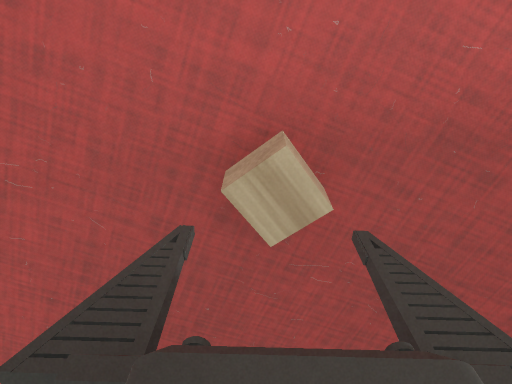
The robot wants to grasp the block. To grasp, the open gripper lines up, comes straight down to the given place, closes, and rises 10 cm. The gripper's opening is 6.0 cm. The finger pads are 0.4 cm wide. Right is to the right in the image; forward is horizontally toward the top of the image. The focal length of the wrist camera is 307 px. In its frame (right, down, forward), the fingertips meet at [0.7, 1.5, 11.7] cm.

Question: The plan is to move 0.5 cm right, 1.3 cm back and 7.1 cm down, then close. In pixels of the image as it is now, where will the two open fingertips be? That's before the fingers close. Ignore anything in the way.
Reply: [225, 182] and [324, 185]

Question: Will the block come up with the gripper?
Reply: Yes

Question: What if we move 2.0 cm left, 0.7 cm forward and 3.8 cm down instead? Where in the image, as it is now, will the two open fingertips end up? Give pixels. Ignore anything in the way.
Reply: [166, 174] and [291, 178]

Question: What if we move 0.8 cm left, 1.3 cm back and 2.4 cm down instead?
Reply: [188, 224] and [316, 228]

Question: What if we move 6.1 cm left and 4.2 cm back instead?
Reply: [65, 309] and [201, 313]

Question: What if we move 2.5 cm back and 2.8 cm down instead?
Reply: [209, 240] and [329, 244]

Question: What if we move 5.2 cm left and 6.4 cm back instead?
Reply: [97, 343] and [224, 346]

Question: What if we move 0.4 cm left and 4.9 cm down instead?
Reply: [205, 177] and [319, 181]

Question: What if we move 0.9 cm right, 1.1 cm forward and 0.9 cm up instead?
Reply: [212, 218] and [390, 224]

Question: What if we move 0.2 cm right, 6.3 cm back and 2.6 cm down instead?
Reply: [216, 299] and [326, 302]
